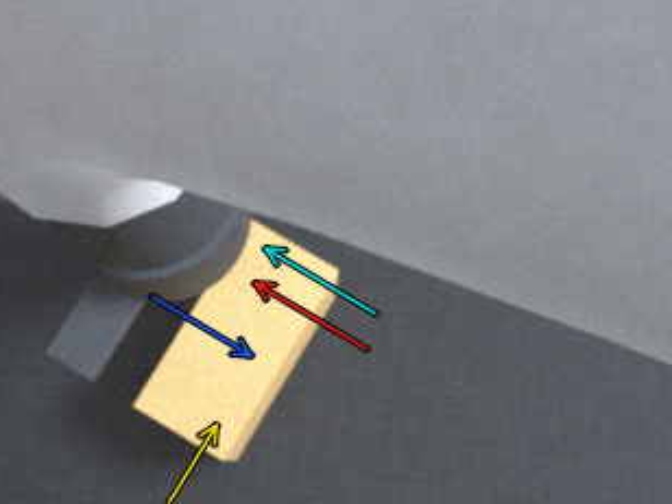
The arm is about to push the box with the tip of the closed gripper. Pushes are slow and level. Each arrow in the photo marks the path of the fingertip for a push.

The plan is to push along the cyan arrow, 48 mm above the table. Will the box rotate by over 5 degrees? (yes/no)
yes
